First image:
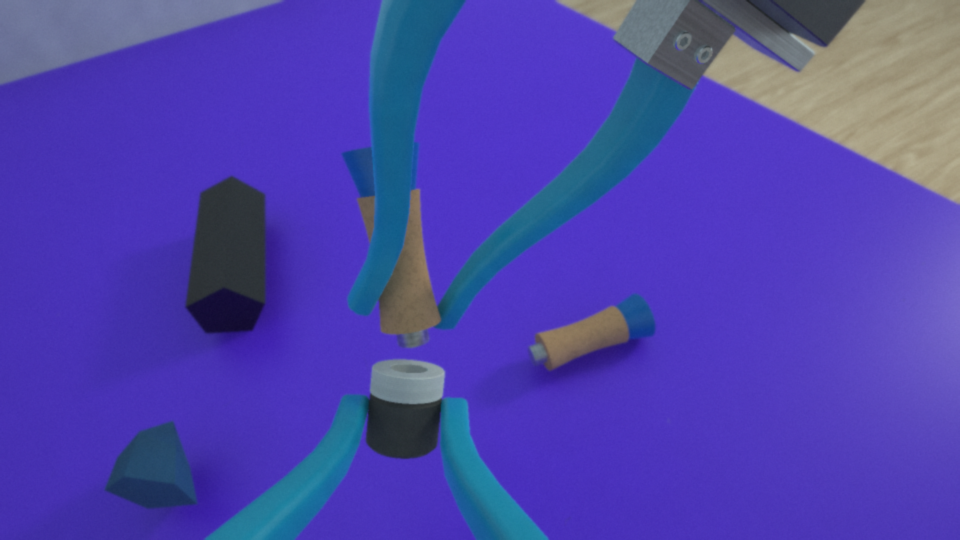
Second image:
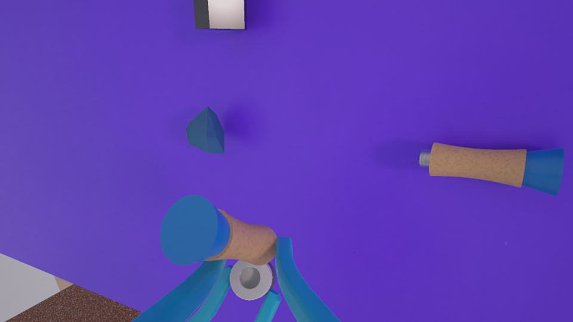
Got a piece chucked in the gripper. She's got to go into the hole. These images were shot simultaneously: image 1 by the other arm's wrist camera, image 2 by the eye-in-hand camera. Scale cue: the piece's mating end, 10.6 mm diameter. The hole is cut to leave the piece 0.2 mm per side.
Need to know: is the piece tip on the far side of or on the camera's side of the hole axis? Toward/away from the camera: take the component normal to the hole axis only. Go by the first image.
Far side
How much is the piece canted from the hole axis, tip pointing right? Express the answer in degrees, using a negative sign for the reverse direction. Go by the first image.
15
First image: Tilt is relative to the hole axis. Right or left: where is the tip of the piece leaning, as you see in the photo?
right
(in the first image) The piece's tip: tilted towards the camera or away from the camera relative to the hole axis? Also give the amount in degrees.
Away, 6 degrees
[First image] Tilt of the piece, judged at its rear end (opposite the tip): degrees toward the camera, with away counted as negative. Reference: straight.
6°
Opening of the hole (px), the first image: (408, 368)
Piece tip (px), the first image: (413, 342)
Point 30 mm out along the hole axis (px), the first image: (418, 269)
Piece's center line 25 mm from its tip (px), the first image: (401, 269)
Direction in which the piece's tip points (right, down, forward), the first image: [0.14, 0.97, 0.18]
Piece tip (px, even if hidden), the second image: (265, 246)
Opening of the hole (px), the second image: (249, 277)
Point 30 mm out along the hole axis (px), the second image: (235, 278)
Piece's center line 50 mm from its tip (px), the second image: (210, 233)
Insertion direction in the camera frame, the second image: [0.11, 0.33, 0.94]
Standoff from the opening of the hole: 4.1 mm
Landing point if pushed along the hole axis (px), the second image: (266, 246)
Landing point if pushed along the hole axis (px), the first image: (412, 355)
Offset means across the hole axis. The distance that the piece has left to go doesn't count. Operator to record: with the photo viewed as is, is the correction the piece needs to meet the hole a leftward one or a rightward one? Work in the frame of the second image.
Leftward
